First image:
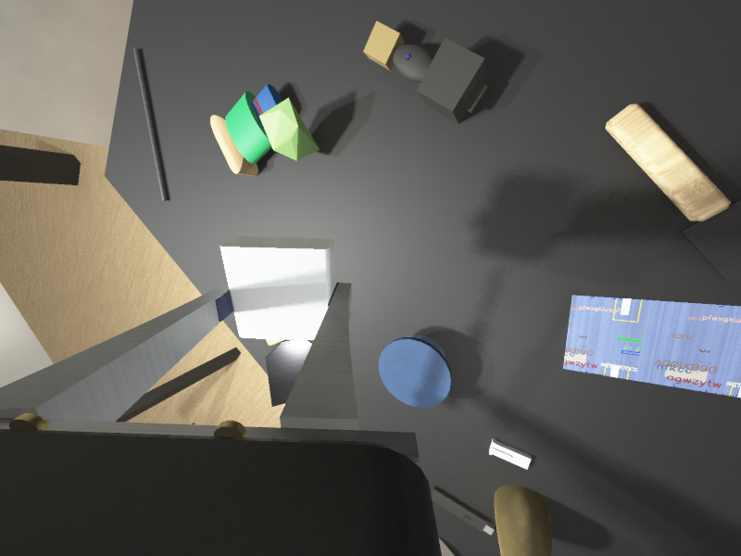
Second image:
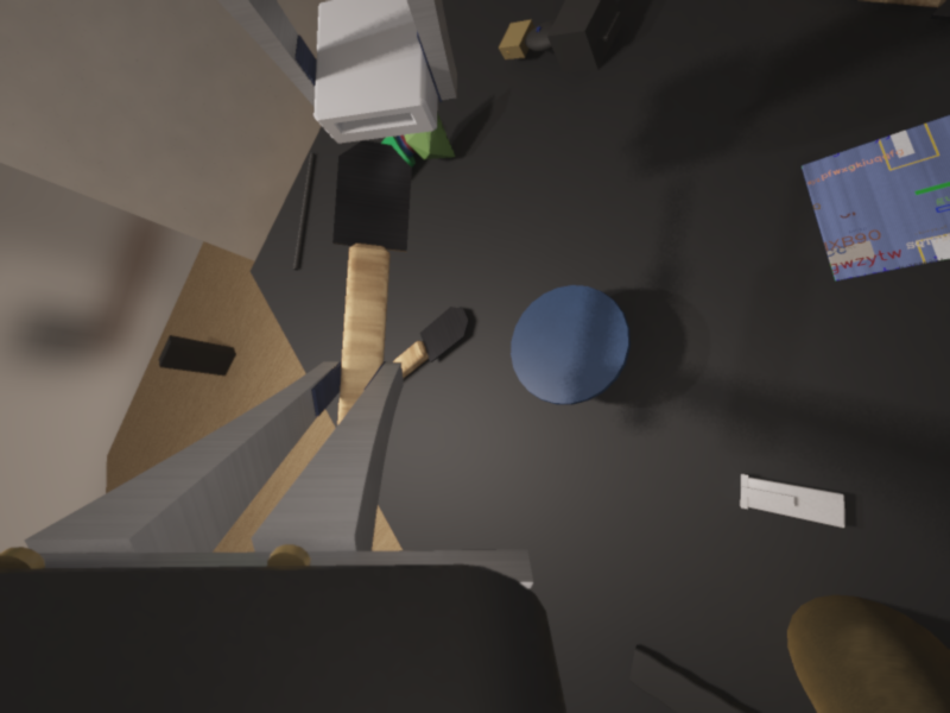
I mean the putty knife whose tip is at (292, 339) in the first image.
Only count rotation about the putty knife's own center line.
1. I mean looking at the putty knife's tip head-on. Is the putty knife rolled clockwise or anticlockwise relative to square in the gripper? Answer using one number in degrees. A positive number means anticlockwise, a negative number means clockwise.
+11

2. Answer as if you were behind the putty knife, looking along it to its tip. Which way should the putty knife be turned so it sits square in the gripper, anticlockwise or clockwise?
anticlockwise

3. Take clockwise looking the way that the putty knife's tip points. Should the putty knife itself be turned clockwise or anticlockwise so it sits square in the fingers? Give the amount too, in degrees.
anticlockwise, 11°
